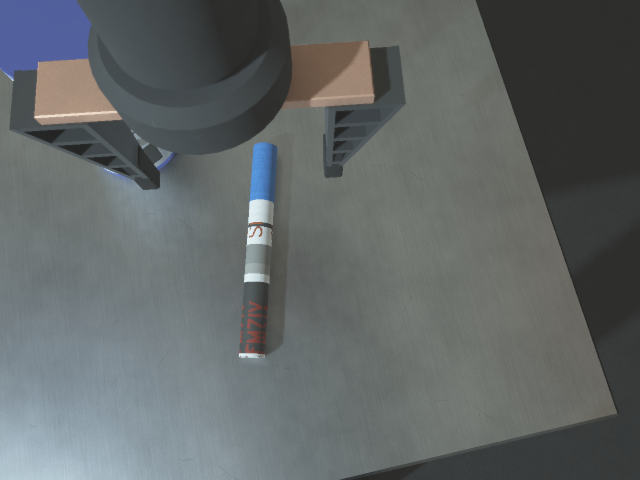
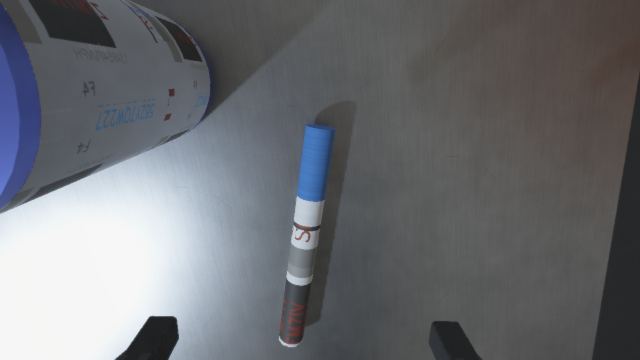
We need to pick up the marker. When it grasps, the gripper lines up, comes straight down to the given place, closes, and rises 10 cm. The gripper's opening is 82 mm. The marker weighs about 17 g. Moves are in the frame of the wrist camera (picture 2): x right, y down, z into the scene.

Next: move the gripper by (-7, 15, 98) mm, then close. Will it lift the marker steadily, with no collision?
Yes.

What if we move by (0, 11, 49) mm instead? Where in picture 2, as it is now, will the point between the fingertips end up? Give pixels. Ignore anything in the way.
(310, 306)

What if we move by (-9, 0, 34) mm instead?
(287, 293)

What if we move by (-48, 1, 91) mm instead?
(232, 263)

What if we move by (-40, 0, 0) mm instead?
(183, 330)

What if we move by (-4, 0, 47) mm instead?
(302, 284)

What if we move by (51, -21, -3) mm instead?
(465, 268)
